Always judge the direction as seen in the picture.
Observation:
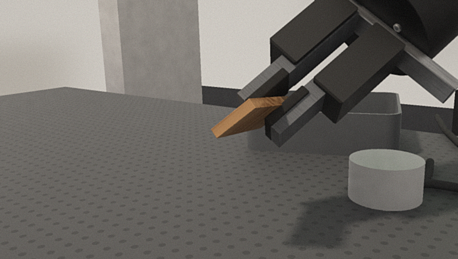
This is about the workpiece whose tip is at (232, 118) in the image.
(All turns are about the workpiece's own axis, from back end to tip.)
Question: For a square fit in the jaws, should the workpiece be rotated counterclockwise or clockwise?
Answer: Counterclockwise

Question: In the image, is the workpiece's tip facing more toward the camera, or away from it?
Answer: Toward

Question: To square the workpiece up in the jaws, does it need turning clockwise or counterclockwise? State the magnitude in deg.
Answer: Counterclockwise, 13°
